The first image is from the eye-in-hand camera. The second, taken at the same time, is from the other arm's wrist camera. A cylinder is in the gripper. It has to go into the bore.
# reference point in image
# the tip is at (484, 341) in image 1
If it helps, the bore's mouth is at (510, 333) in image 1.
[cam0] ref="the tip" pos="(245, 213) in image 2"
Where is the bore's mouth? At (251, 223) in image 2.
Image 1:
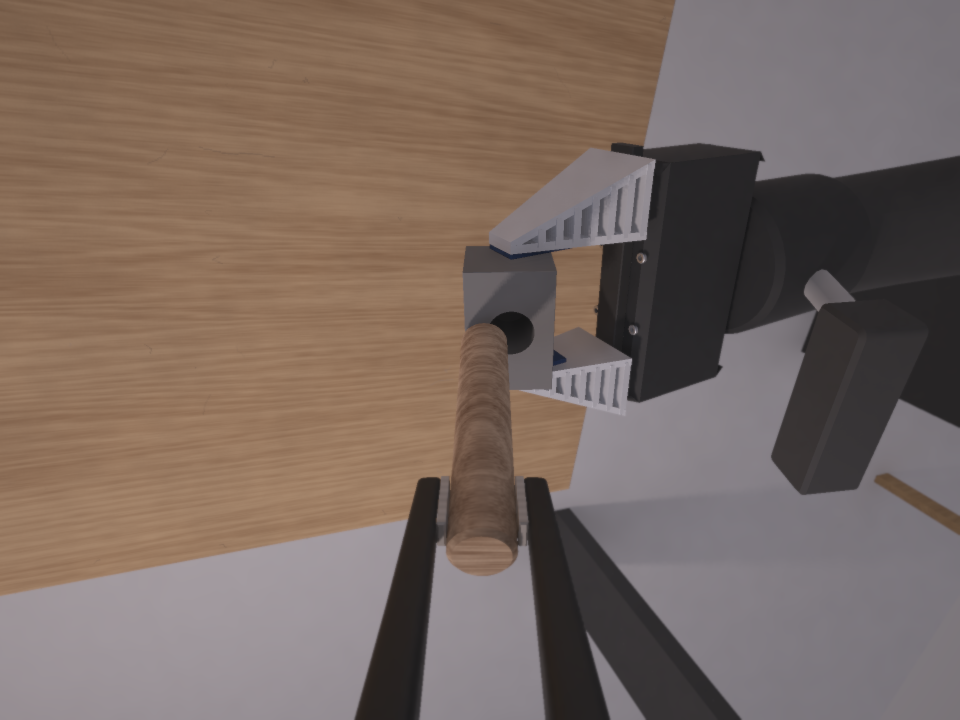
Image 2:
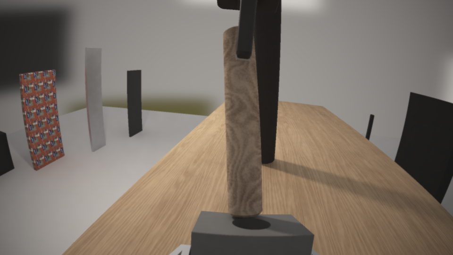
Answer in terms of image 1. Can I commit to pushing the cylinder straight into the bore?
Not yet. Tilt the cylinder's rear end 6° towards the camera, pivoting on its tip. Shift the cylinder 10.4 mm right and 2.0 mm towards the camera. Then guide it straight in.
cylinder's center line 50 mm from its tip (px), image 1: (483, 424)
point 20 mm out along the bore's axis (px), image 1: (512, 357)
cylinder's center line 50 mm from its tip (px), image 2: (242, 116)
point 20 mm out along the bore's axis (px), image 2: (254, 182)
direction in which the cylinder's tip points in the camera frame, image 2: [0.03, 0.99, -0.12]
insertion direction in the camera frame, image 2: [-0.07, 0.99, -0.13]
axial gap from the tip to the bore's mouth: 2.1 mm
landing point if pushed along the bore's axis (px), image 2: (244, 217)
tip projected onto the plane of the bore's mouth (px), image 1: (484, 338)
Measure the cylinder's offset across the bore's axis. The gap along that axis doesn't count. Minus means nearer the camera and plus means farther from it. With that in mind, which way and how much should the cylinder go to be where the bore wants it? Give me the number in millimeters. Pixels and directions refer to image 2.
-10.1 mm
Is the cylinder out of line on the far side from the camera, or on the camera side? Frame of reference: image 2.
On the far side from the camera, 10.1 mm.
